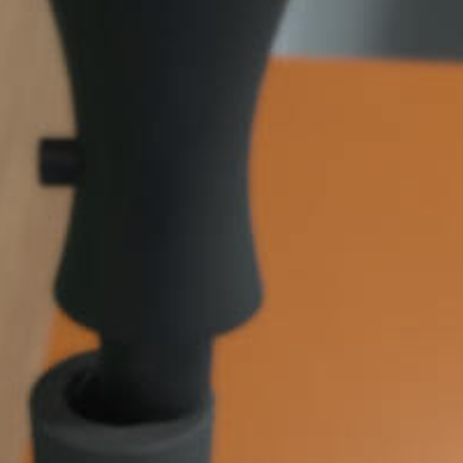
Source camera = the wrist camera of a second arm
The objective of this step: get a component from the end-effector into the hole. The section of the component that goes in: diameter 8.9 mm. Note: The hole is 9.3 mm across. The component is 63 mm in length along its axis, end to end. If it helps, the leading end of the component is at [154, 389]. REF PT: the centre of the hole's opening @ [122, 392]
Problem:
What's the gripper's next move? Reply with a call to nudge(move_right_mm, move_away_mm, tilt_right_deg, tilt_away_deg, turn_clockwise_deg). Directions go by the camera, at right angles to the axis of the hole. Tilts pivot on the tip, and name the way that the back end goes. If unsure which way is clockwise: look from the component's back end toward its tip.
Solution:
nudge(-2.6, 0.1, 0, 3, 0)
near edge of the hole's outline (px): [120, 427]
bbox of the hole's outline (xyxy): [63, 361, 179, 427]
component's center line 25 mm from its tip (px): [165, 60]
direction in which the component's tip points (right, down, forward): [0.00, 0.78, 0.62]
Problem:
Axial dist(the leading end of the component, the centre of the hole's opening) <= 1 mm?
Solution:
yes
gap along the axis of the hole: 0 mm
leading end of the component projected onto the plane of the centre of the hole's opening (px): [154, 393]
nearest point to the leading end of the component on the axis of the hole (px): [122, 388]
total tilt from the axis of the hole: 3°
